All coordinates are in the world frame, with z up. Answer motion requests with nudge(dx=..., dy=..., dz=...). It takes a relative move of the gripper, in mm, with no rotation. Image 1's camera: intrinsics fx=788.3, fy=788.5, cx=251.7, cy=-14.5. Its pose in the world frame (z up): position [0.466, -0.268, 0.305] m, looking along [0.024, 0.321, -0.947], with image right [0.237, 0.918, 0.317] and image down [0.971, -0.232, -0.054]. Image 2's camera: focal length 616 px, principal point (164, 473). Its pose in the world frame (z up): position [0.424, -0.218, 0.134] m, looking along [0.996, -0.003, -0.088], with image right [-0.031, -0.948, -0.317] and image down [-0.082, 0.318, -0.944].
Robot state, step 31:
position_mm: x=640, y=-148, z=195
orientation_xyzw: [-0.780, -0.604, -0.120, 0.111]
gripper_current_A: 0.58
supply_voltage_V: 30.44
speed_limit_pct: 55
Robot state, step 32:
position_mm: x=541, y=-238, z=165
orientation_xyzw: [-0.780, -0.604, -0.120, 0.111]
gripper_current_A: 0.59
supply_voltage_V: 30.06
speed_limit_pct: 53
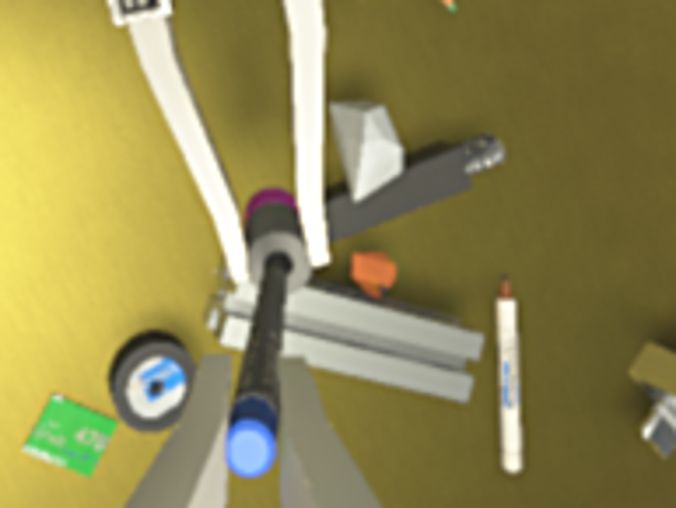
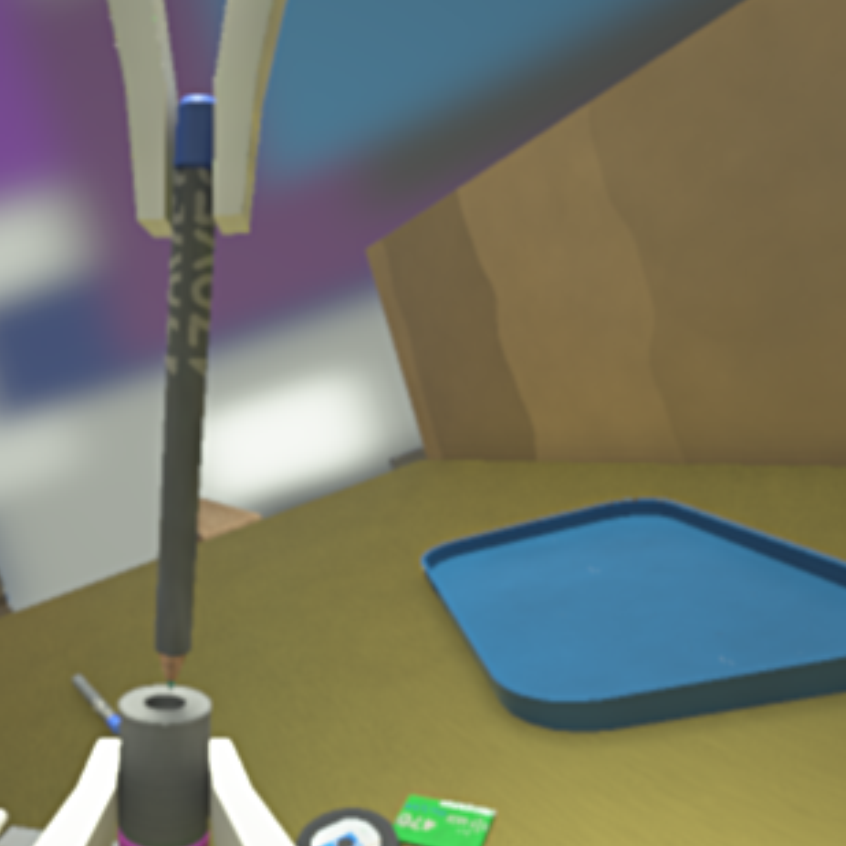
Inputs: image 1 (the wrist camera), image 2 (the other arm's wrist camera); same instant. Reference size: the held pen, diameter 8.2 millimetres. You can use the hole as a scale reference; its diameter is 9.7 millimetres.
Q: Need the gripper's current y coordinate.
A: -238 mm

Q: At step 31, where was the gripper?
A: x=640, y=-148, z=195

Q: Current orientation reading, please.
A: [-0.780, -0.604, -0.120, 0.111]
